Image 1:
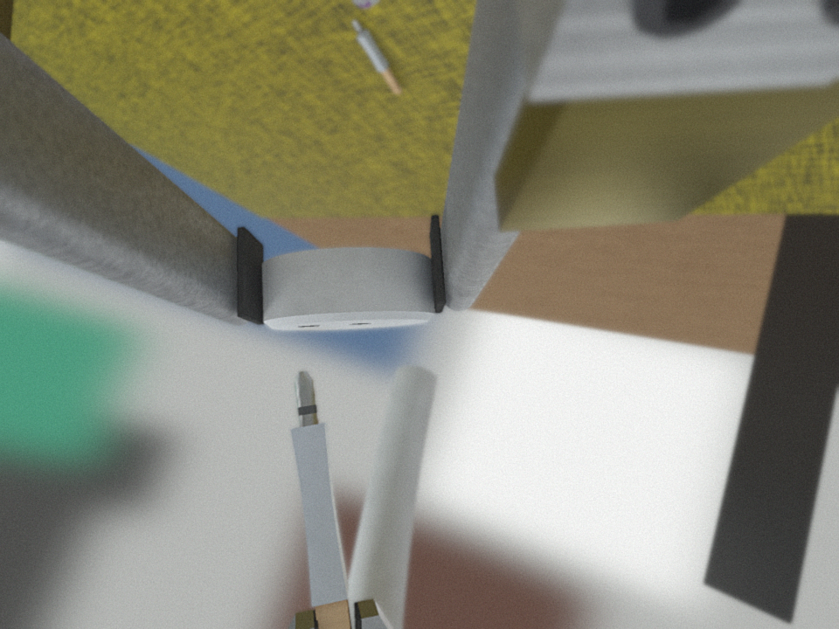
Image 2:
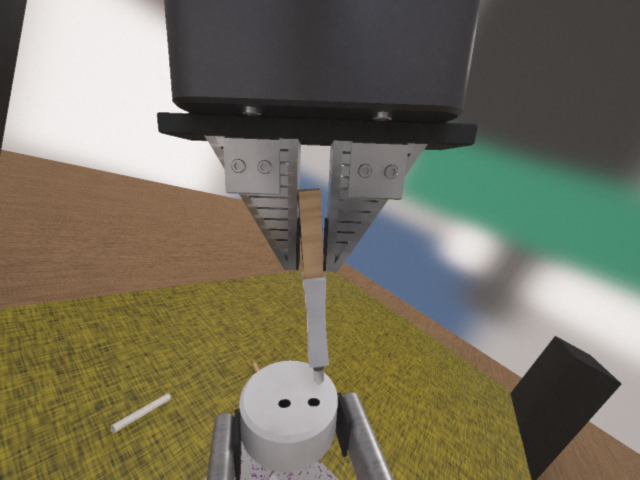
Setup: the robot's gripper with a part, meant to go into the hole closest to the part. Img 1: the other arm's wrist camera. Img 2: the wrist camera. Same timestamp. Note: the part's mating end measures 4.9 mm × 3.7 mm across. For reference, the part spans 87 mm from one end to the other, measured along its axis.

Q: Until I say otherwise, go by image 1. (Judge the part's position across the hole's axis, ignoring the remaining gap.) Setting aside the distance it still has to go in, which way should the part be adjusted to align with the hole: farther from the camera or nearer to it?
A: Farther
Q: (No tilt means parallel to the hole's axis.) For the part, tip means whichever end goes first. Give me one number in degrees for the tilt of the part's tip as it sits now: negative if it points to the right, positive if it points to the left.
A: +5°
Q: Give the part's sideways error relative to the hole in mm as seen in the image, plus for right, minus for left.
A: -2.0 mm
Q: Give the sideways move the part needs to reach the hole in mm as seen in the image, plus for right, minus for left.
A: +2.0 mm
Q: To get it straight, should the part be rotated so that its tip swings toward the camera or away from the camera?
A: Toward the camera
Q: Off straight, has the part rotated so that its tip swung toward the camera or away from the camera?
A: Away from the camera
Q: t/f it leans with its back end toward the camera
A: true
